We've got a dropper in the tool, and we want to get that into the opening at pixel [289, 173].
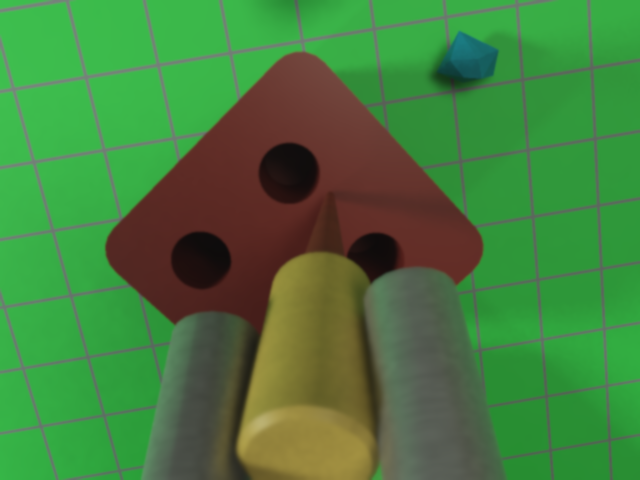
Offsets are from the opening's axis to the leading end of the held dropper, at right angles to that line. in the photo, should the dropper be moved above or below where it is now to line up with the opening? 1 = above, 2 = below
1
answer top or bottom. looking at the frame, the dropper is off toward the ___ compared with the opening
bottom
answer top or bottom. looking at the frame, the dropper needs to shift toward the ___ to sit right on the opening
top
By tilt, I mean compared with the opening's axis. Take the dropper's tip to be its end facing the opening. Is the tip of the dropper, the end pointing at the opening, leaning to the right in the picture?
Yes
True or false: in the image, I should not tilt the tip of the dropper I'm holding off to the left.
False
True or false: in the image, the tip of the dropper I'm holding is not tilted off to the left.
True
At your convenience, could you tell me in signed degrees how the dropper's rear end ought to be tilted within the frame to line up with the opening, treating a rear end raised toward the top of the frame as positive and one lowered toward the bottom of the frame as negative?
+18°
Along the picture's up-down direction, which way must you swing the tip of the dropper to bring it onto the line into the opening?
Downward
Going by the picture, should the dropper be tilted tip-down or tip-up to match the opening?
tip-down
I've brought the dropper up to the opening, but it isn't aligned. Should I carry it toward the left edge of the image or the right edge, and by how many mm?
The left edge, 9.5 mm
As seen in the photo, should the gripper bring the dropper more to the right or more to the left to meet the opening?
It should bring it more to the left.
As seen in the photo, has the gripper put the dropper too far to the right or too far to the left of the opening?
It has put it too far to the right.
